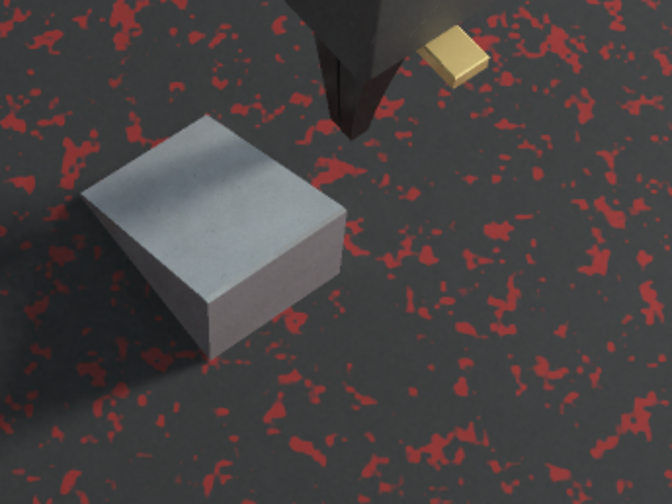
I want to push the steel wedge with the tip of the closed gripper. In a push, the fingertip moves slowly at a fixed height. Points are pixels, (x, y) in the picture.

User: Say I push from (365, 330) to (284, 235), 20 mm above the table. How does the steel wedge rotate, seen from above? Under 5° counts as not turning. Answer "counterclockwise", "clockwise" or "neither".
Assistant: counterclockwise
